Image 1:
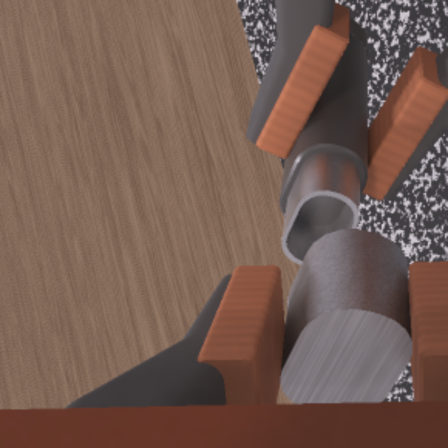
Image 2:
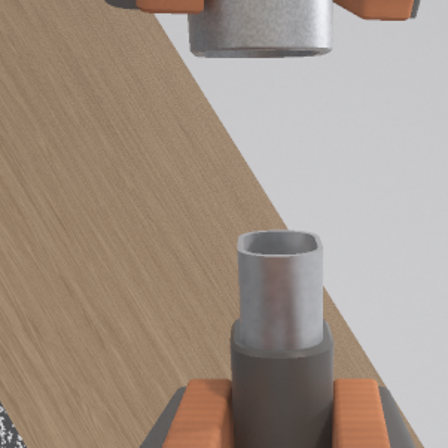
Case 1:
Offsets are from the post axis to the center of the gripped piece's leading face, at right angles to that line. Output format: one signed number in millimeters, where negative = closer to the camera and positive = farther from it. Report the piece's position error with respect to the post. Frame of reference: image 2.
-10.0

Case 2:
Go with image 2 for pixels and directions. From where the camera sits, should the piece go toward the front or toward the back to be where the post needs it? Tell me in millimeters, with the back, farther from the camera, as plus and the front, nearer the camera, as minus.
+10.0 mm

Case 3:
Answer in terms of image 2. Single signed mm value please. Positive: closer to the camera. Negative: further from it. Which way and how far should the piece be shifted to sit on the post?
-10.0

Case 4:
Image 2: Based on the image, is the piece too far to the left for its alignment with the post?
Yes

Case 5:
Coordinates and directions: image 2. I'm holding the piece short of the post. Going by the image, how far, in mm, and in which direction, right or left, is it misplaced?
2.0 mm, left
